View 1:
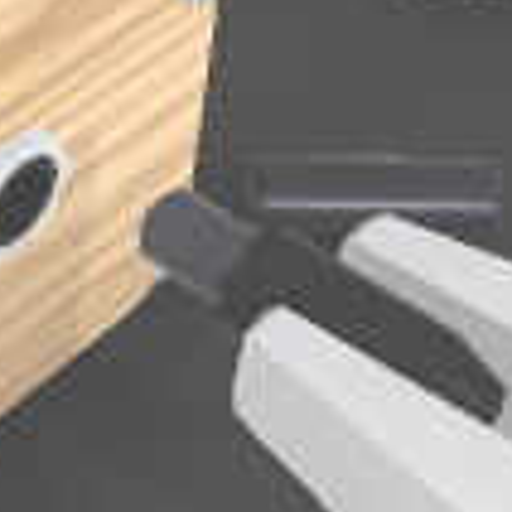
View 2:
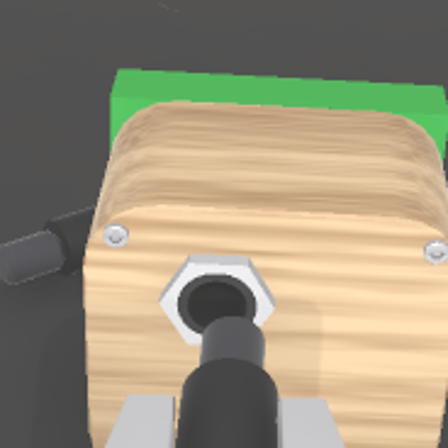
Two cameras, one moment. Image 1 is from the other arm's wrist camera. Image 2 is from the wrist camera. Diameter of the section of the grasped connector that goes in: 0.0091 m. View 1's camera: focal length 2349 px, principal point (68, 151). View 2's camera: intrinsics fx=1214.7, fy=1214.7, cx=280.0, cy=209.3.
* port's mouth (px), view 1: (20, 201)
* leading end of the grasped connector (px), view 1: (156, 217)
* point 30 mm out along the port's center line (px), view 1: (217, 334)
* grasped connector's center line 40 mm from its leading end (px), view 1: (448, 398)
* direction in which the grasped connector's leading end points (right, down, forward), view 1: [-0.75, -0.46, 0.47]
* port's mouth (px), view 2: (217, 306)
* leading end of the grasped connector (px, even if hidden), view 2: (233, 336)
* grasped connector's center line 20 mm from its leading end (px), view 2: (228, 426)
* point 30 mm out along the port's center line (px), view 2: (205, 433)
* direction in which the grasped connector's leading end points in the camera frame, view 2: [0.00, -0.49, 0.87]
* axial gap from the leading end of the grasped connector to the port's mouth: 17.5 mm
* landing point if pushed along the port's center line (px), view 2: (238, 268)
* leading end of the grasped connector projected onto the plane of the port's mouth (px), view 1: (42, 142)
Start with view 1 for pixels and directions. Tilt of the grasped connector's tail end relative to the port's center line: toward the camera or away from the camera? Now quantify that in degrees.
toward, 1°
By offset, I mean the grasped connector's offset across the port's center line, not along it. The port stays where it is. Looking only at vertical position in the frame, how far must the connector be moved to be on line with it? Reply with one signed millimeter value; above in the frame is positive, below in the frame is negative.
-7.2 mm
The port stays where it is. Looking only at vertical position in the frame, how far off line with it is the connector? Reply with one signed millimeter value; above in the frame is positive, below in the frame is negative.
+7.2 mm
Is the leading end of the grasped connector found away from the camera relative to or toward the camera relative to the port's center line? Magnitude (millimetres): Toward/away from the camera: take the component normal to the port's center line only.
toward, 3.9 mm
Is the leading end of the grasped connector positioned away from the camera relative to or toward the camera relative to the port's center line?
toward
